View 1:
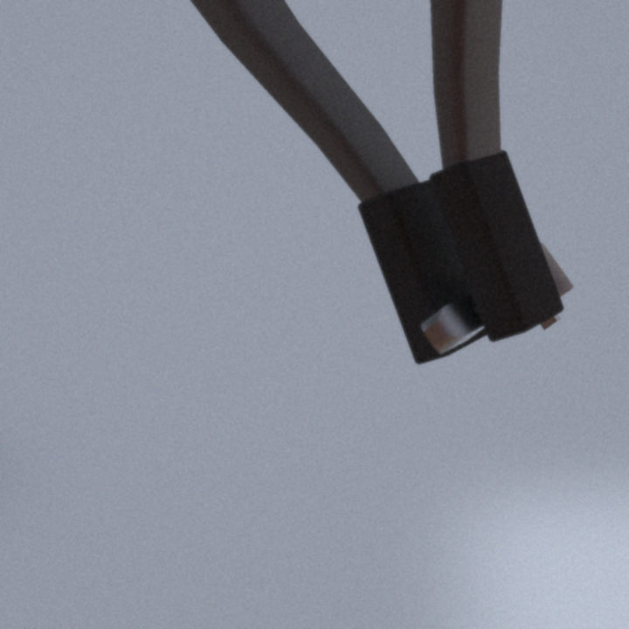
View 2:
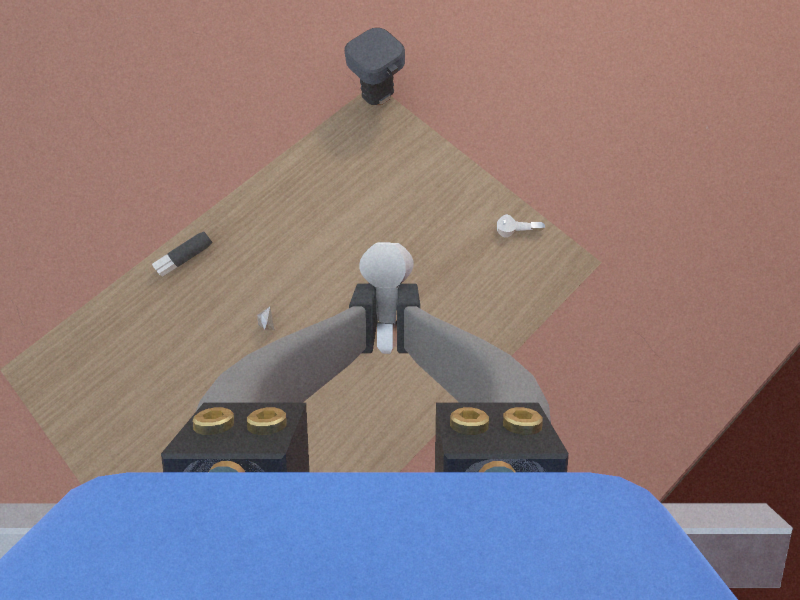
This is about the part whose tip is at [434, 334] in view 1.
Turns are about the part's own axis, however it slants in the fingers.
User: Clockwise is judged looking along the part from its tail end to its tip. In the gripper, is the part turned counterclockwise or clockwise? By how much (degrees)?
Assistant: Clockwise, 17 deg
